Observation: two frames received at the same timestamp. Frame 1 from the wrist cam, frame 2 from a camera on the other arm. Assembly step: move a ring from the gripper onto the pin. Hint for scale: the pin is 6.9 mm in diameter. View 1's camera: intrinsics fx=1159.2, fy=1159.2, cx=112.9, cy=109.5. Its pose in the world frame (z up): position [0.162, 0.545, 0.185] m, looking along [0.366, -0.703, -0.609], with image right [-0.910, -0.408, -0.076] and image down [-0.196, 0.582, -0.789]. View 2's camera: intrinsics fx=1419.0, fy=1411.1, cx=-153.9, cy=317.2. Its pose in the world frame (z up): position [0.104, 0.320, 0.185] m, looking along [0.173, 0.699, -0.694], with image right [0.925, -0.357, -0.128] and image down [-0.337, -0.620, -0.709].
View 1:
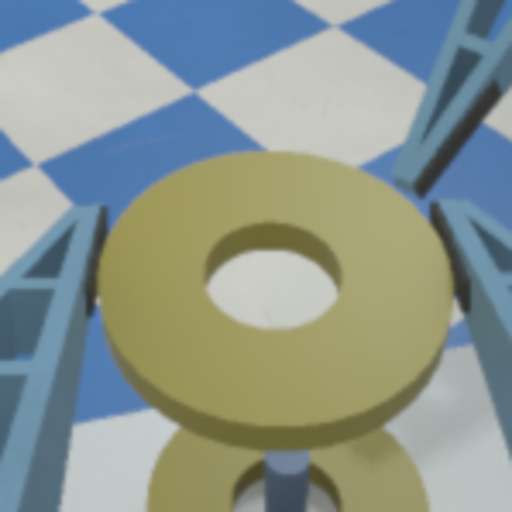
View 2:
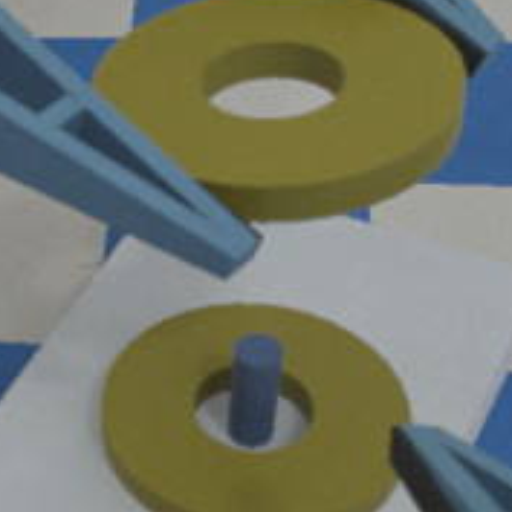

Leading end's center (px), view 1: [271, 300]
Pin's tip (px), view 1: [287, 455]
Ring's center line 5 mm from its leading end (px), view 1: [272, 276]
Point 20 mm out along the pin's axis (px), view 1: [289, 371]
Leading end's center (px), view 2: [271, 115]
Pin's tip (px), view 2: [259, 350]
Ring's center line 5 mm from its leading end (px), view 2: [271, 82]
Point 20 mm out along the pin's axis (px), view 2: [269, 247]
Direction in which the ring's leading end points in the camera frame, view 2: [0.18, 0.74, 0.65]
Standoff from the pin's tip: 3.87 cm
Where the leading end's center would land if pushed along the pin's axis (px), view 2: [250, 327]
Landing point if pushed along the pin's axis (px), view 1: [269, 476]
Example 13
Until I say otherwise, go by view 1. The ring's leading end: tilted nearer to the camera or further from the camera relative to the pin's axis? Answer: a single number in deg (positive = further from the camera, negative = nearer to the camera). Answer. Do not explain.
4
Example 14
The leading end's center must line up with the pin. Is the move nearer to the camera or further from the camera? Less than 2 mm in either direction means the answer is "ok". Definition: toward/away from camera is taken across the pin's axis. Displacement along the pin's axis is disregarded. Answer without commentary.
Further
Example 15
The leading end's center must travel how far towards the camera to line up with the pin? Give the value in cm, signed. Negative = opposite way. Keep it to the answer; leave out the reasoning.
-0.39
